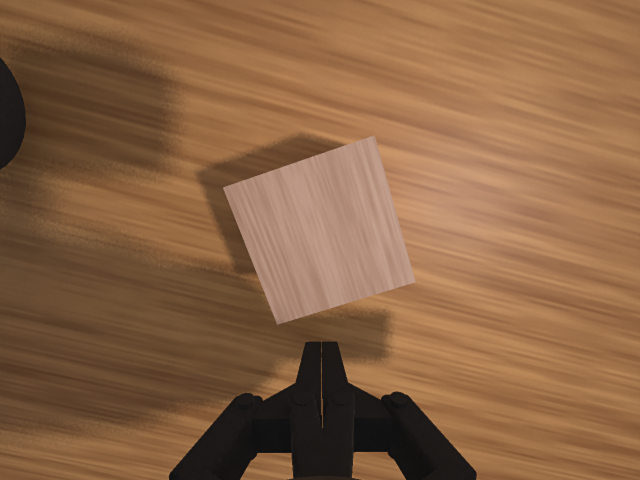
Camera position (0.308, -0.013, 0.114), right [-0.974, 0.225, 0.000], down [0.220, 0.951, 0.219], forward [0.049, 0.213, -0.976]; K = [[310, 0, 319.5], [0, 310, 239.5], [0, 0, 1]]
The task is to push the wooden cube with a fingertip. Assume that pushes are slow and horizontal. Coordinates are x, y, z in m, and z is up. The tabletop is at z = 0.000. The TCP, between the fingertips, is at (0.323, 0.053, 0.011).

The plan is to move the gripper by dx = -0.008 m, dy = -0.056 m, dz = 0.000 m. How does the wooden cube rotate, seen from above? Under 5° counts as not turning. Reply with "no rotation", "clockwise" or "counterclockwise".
clockwise

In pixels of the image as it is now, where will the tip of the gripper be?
(307, 201)

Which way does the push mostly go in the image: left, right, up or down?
up

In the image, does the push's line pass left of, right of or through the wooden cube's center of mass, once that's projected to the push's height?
Left of it

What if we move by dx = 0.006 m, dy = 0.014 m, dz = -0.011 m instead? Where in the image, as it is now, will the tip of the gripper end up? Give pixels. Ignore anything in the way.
(313, 371)

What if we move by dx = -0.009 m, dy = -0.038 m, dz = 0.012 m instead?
(321, 263)
